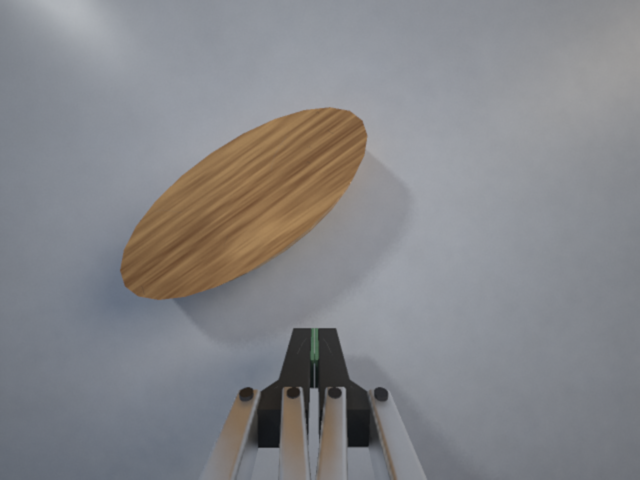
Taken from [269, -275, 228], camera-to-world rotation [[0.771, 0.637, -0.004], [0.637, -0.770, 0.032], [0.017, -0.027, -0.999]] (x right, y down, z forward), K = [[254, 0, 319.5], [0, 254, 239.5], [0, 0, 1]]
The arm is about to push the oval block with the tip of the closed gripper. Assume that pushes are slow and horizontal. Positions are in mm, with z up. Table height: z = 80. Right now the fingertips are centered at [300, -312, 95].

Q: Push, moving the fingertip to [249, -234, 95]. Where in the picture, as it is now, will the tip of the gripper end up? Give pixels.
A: [335, 163]

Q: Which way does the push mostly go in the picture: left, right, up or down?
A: up

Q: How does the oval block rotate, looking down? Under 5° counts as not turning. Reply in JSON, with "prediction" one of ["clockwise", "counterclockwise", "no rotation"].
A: {"prediction": "counterclockwise"}
